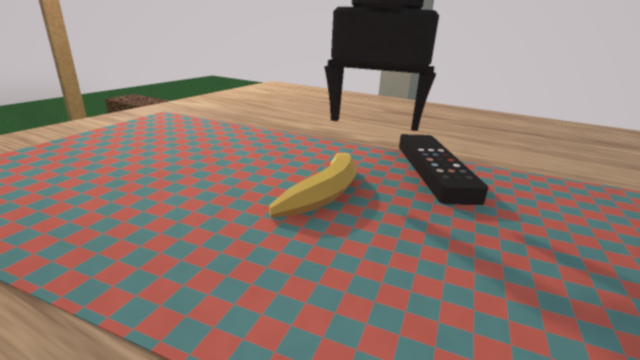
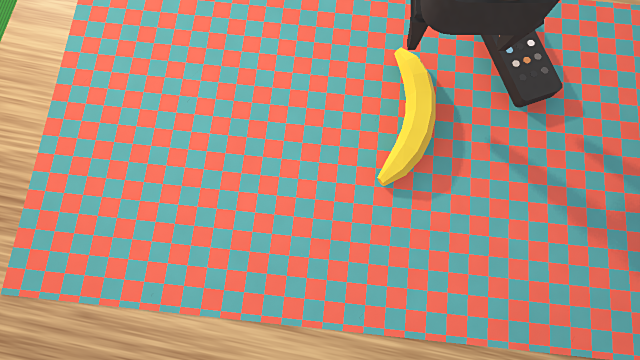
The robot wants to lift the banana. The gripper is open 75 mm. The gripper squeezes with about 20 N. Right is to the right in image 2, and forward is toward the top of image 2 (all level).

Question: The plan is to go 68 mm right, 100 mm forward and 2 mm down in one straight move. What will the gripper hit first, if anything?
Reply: Nothing
